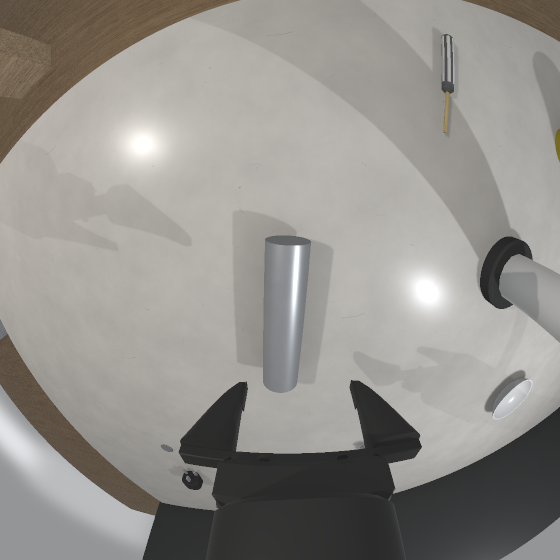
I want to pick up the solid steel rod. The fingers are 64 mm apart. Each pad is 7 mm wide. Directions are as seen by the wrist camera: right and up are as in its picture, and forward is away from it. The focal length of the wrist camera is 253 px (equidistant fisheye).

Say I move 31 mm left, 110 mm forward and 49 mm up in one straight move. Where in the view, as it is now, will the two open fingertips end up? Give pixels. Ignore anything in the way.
(230, 296) and (292, 295)

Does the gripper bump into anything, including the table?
Yes.

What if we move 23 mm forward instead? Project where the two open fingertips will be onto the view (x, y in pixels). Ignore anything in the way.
(252, 372) and (342, 371)

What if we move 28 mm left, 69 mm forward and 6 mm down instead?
(226, 359) and (298, 360)
